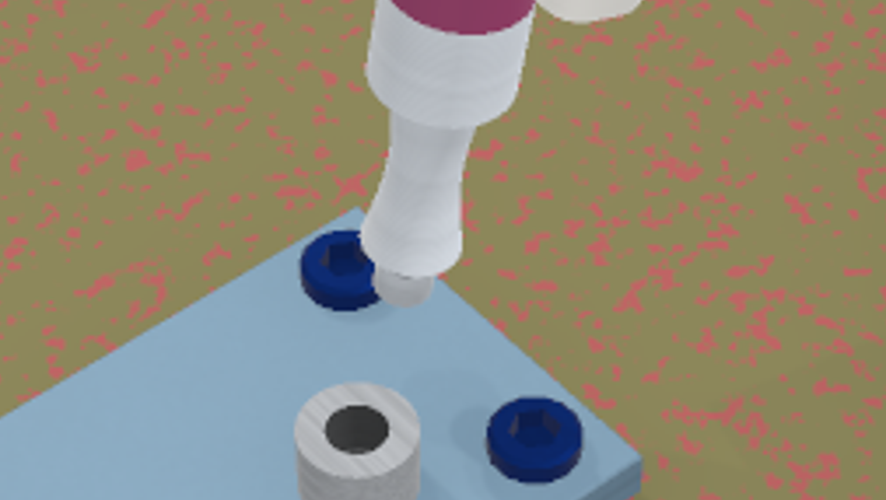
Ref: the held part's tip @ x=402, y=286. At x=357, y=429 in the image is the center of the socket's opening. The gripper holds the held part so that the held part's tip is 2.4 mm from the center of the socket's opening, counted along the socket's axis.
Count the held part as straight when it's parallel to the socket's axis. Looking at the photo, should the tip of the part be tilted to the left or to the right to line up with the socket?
To the right.
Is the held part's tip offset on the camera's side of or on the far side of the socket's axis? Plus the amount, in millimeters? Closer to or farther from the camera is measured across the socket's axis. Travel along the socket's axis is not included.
far side, 11.3 mm
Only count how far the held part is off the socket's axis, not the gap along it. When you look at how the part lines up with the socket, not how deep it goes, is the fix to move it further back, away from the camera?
No
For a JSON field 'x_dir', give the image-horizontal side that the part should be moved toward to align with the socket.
left
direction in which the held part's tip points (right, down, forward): [-0.10, 0.66, 0.75]
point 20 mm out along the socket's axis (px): x=350, y=231
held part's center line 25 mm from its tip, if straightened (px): x=398, y=27
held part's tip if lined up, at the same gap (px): x=356, y=407
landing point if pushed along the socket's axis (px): x=402, y=308
